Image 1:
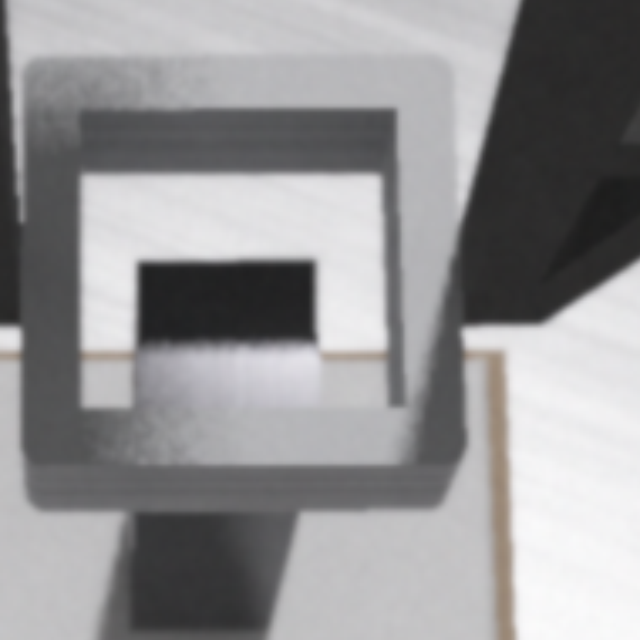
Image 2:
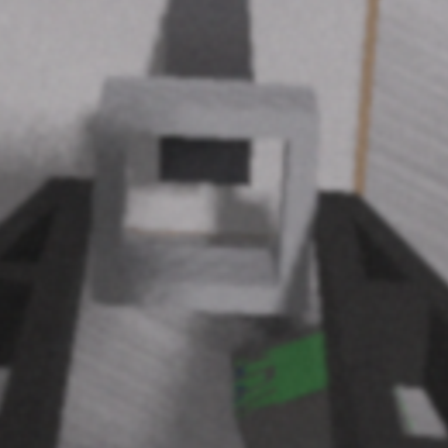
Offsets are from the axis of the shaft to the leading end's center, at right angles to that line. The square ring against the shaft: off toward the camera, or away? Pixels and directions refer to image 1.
toward the camera
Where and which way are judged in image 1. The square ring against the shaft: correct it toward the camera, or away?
away
